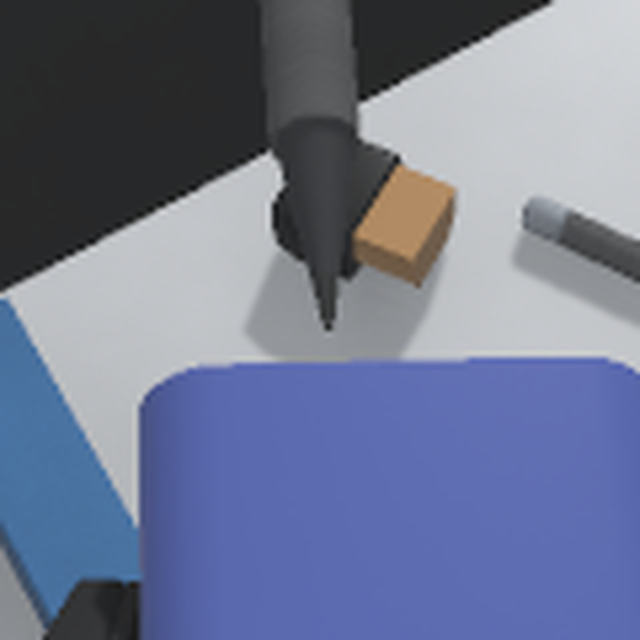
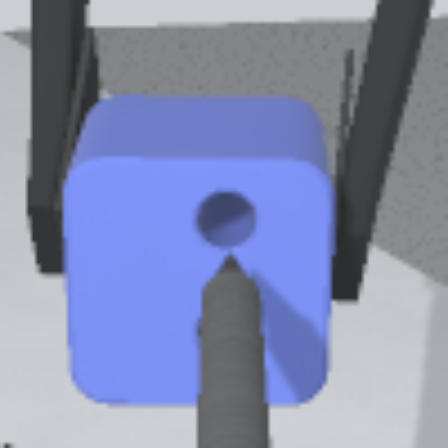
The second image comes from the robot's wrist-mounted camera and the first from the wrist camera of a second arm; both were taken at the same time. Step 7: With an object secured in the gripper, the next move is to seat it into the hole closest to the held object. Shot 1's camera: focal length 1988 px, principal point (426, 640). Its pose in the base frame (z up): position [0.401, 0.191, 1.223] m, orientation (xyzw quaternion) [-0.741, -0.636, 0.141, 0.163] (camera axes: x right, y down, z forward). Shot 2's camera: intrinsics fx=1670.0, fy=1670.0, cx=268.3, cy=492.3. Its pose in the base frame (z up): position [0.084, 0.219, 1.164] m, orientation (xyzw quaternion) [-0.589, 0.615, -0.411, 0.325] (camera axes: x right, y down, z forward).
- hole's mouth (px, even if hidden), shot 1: (343, 420)
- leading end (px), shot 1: (328, 327)
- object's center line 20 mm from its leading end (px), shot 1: (314, 130)
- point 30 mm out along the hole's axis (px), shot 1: (324, 120)
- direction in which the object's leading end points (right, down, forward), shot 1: [0.08, 0.91, -0.41]
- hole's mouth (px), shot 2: (226, 221)
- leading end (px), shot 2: (230, 254)
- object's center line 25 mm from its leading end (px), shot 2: (231, 316)
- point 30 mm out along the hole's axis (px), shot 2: (224, 295)
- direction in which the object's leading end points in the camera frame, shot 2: [-0.03, -0.44, 0.90]
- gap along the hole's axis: 9.9 mm
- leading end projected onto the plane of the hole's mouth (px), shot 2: (230, 232)
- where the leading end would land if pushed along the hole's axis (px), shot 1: (334, 431)
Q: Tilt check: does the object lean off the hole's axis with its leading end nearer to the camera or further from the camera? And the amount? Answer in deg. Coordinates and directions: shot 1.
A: 1° further
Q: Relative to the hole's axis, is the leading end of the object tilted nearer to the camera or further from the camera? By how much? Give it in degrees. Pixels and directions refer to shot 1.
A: 1° further
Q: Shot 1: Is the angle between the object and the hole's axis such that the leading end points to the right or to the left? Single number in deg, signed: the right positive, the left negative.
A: 1
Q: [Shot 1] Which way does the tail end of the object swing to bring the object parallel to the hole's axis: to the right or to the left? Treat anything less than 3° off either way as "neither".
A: neither
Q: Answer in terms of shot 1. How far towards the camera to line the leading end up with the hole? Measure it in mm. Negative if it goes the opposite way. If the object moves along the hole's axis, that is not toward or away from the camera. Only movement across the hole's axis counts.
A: 1.5
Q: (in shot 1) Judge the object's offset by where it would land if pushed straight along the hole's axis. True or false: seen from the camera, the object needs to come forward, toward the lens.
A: True
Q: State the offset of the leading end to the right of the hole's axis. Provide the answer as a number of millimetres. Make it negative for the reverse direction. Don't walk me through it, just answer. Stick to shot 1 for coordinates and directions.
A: -0.7
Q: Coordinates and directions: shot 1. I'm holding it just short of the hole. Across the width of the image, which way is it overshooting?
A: To the left.
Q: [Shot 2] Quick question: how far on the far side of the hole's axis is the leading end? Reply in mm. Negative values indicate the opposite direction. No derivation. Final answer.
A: 1.6
